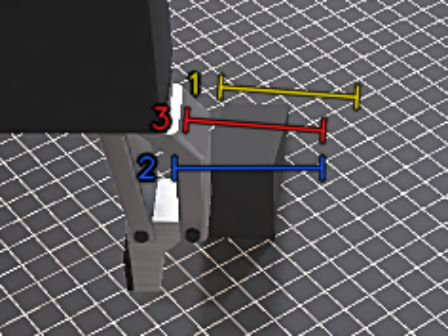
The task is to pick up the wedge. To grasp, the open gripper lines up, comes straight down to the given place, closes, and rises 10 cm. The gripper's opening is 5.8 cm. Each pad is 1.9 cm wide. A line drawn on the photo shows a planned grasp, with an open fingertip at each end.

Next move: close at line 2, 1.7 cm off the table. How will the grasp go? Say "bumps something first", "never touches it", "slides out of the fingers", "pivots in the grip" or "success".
success
